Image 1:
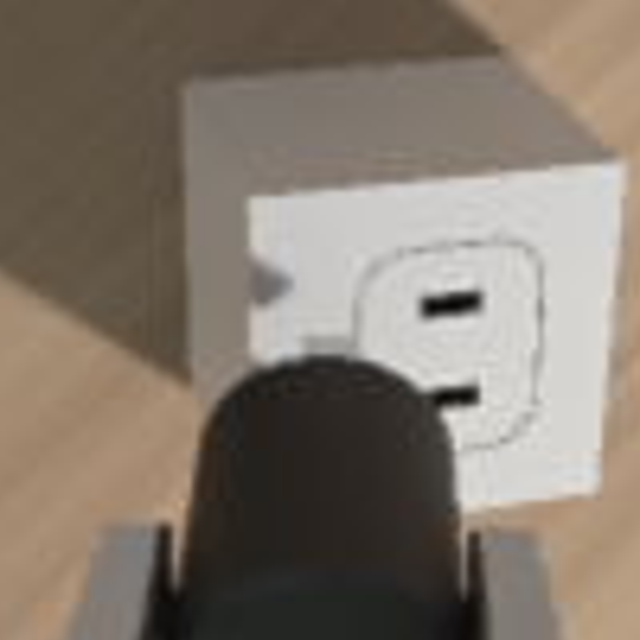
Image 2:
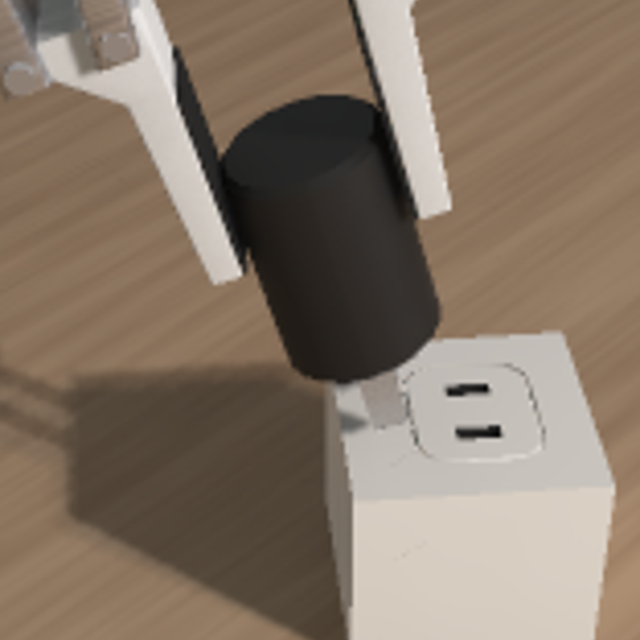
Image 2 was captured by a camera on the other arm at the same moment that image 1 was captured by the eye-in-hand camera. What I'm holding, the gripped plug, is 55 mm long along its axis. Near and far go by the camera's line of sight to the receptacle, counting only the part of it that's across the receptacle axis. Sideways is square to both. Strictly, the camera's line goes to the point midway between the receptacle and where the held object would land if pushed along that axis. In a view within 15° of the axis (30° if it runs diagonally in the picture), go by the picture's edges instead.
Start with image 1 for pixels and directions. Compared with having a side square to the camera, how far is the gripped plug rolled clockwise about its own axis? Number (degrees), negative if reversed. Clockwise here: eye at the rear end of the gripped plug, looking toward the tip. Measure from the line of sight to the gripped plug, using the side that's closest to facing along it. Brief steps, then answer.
Across its tip, its midline runs from [302, 388] to [357, 389]
Square to the camera, that would run from [302, 387] to [357, 390]
So it's rolled about 2° anticlockwise
Answer: -2
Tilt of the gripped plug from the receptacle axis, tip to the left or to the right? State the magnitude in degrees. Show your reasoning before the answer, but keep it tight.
Tip at [330, 388]
30 mm back along its center line: [323, 538]
If it were straight, that would be at [408, 531]
The difference has a component of 75.2 px to the left
At about 10.02 px/mm, that's 75.2 / 10.02 = 7.5 mm
Its rear end leans asin(7.5 / 30) = 14° that way, so its tip points to the right
Answer: 14 degrees right
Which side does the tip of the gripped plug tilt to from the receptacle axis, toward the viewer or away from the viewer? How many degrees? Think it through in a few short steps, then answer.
Tip at [330, 388]
30 mm back along its center line: [323, 538]
If it were straight, that would be at [408, 531]
The difference has a component of 31.2 px toward the viewer
At about 7.94 px/mm, that's 31.2 / 7.94 = 3.9 mm
Its rear end leans asin(3.9 / 30) = 7° that way, so its tip points away from the viewer
Answer: 7 degrees away
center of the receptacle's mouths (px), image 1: [449, 352]
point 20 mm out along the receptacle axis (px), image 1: [507, 437]
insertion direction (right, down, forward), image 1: [-0.29, -0.44, 0.85]
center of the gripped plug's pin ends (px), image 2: [387, 403]
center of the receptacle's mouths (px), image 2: [472, 410]
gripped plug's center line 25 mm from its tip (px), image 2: [349, 292]
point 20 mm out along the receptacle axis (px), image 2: [479, 317]
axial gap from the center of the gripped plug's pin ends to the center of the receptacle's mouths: 3.6 mm
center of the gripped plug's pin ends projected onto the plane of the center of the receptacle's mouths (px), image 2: [387, 419]
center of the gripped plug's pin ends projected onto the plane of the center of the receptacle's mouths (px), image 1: [322, 374]
